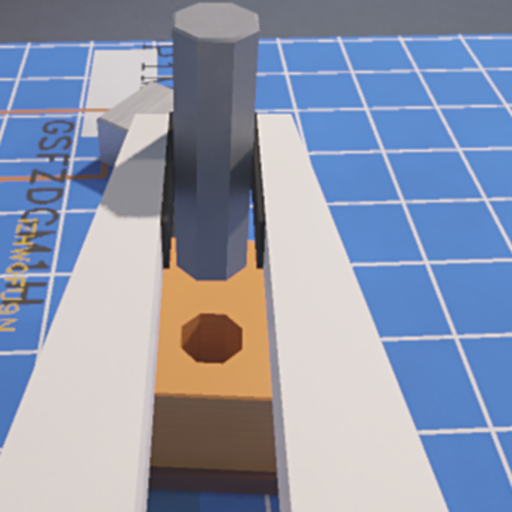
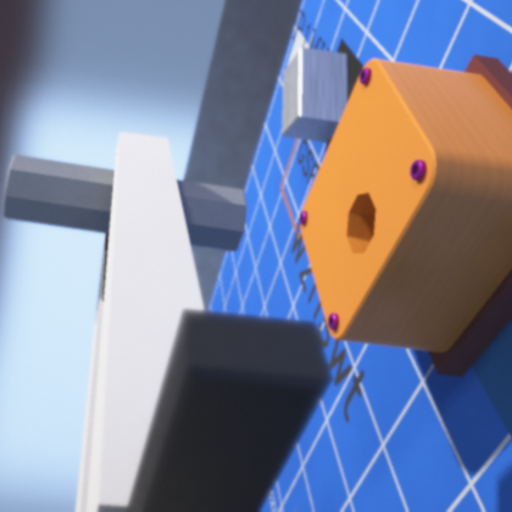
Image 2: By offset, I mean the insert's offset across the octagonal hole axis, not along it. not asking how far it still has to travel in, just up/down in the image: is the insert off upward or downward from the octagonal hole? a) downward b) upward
a
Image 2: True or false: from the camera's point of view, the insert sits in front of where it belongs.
True
